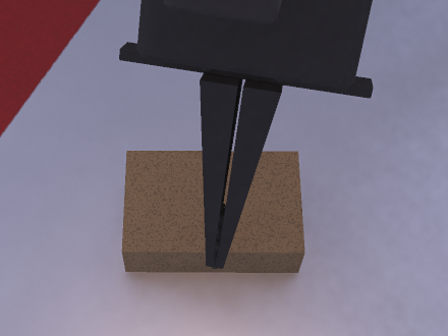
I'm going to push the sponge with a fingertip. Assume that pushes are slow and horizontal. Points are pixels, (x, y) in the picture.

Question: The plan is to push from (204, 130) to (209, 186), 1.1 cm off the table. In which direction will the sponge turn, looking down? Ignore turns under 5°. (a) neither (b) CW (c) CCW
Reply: a
